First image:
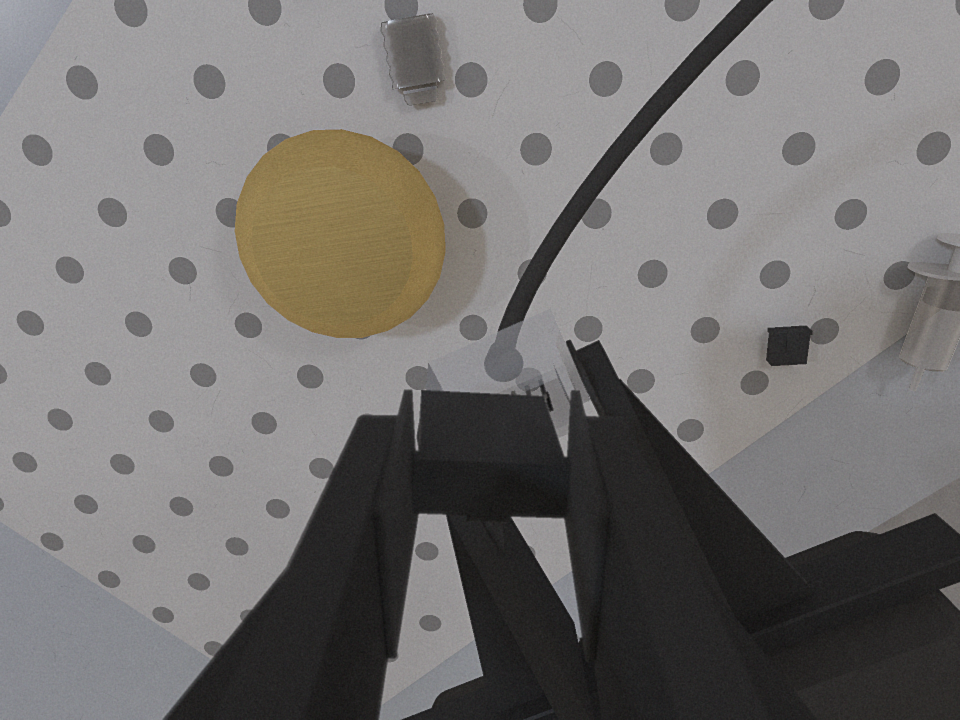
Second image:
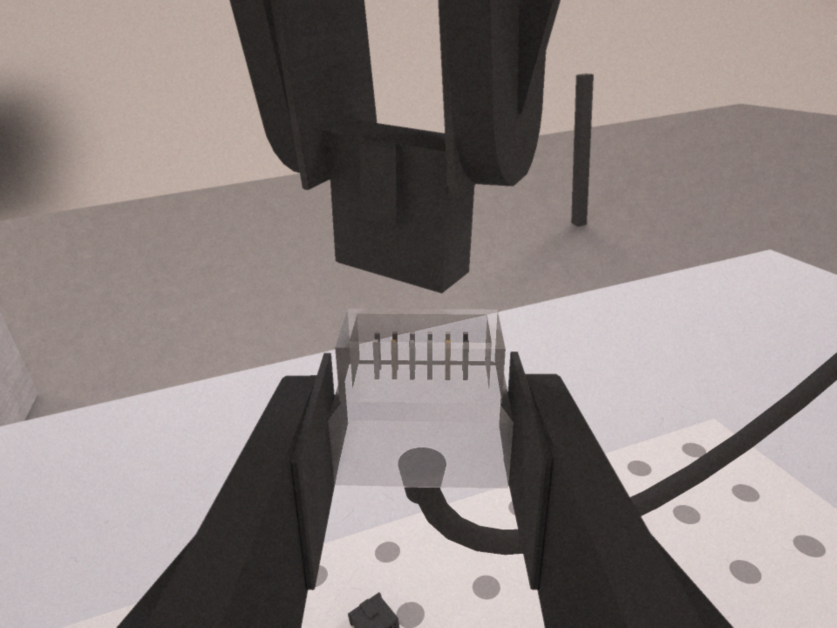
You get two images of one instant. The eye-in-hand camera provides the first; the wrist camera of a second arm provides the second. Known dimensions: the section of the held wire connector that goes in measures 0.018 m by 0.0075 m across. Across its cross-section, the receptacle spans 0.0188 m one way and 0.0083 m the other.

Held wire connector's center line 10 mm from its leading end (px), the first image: (486, 450)

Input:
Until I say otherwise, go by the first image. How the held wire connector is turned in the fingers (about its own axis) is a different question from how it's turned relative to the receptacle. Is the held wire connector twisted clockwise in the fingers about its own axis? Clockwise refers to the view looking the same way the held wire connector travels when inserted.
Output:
Yes
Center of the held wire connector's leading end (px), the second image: (401, 268)
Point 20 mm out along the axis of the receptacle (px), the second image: (419, 183)
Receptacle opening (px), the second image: (420, 327)
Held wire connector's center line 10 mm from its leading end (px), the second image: (401, 201)
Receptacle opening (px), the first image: (513, 422)
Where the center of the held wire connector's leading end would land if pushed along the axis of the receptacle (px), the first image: (479, 396)
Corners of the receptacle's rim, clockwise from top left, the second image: (357, 313), (487, 314), (491, 342), (349, 341)
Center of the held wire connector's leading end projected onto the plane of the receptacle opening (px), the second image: (402, 306)

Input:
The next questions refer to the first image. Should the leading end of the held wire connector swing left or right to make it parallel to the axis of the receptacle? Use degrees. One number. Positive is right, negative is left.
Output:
2

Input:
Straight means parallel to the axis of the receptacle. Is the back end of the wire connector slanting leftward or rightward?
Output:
It slants rightward.
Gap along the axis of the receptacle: 6 mm

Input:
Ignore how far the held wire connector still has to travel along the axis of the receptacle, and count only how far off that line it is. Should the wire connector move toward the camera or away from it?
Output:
away

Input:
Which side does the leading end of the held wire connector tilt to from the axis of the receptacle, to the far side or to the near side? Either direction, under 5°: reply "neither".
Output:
neither

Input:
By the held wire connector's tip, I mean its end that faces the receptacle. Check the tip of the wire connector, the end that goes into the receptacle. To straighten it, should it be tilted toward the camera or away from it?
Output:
Away from it
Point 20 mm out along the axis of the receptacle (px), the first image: (524, 493)
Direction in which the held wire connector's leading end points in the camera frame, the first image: [-0.07, -0.42, 0.90]

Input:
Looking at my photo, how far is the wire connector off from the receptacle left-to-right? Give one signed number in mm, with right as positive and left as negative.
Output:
-5 mm

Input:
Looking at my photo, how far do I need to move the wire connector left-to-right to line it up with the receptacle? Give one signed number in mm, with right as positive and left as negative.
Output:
+5 mm

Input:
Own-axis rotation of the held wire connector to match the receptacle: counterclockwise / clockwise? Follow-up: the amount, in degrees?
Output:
30° counterclockwise
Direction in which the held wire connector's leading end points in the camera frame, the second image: [-0.01, 0.87, 0.50]
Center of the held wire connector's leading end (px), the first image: (480, 414)
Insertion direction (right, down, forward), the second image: [0.01, 0.89, 0.45]

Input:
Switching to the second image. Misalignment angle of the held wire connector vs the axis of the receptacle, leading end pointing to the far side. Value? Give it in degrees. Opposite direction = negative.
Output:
4

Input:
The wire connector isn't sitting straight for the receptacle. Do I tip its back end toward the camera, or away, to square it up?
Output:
Away
